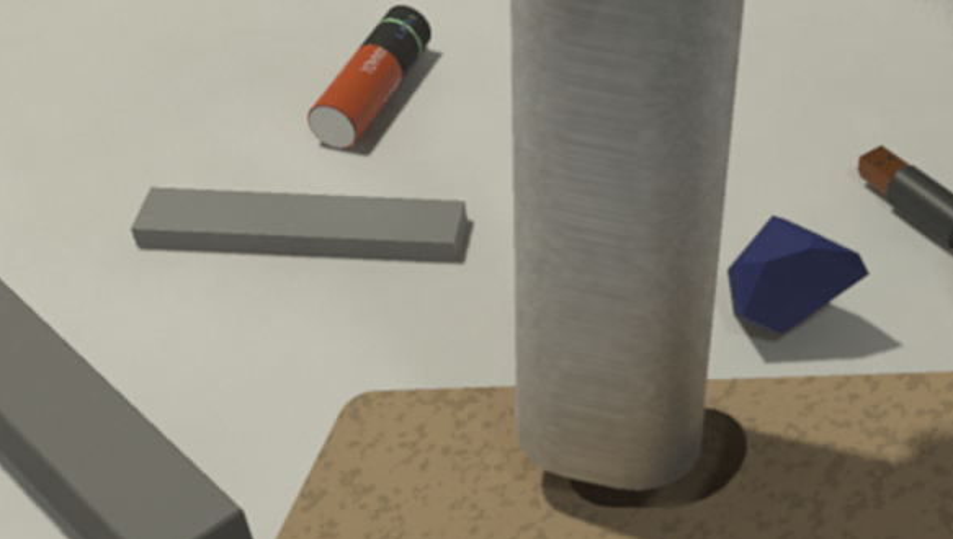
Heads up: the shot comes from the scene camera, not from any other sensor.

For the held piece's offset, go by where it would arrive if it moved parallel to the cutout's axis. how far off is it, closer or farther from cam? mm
farther, 3.6 mm
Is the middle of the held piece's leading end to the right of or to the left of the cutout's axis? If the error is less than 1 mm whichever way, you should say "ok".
Left
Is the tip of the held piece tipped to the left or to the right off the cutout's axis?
Left
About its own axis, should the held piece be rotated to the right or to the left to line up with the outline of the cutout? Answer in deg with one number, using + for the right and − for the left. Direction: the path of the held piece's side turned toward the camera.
0
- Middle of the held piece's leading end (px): [609, 436]
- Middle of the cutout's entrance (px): [656, 456]
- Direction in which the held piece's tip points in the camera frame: [-0.07, 0.74, 0.66]
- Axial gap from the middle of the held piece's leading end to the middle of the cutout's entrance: 5.2 mm
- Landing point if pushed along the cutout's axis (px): [617, 456]
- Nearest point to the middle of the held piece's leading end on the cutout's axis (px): [648, 435]
